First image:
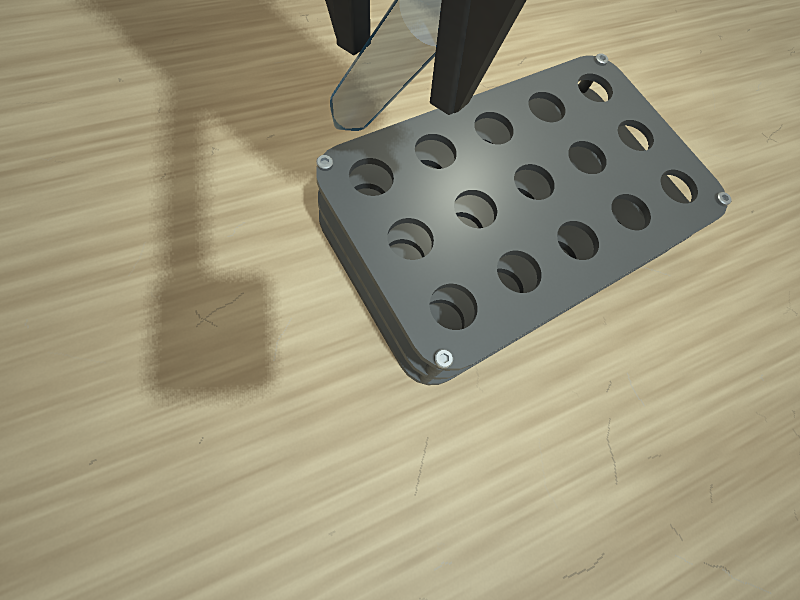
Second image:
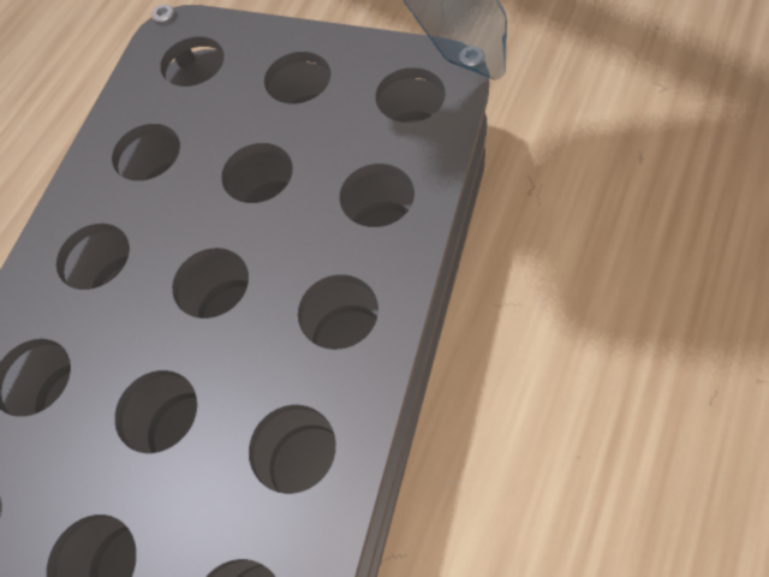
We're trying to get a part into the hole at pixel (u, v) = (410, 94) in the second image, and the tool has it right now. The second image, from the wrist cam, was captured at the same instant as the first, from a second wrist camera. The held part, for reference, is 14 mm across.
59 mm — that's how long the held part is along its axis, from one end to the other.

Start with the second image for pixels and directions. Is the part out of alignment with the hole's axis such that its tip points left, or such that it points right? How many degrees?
25° right

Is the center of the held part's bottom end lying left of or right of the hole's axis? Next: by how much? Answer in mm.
18.5 mm right

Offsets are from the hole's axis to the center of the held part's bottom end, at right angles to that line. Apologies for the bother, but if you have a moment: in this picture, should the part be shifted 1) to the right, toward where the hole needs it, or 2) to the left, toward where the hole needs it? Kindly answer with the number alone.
2

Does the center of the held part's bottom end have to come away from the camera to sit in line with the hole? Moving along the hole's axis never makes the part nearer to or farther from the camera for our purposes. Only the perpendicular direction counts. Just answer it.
Yes

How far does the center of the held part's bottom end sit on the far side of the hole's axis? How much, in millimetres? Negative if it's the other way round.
-1.5

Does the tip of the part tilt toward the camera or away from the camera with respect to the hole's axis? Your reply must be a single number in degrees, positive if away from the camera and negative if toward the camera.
2

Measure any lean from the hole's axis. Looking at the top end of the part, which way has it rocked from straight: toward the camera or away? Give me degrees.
Toward the camera, 2°
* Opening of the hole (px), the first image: (371, 176)
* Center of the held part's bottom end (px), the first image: (338, 124)
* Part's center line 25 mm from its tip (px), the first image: (367, 89)
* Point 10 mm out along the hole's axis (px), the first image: (373, 157)
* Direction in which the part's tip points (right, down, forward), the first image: [-0.45, 0.04, 0.89]
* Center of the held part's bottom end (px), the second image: (497, 72)
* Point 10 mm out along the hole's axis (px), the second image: (407, 61)
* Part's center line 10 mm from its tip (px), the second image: (478, 41)
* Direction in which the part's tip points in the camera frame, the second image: [0.52, 0.35, 0.78]
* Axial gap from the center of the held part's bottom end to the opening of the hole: 7.2 mm
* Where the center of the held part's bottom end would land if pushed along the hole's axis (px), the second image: (496, 96)
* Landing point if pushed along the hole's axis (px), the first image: (338, 139)
